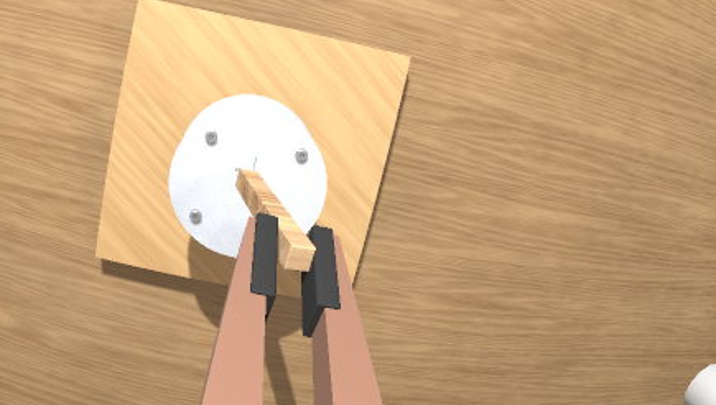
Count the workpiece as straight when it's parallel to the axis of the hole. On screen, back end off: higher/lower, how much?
Lower, 2°
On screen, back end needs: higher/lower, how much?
Higher, 2°
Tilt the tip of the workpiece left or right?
Right
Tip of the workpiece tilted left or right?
Left
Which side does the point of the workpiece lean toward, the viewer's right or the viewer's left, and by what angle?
The viewer's left, 11°
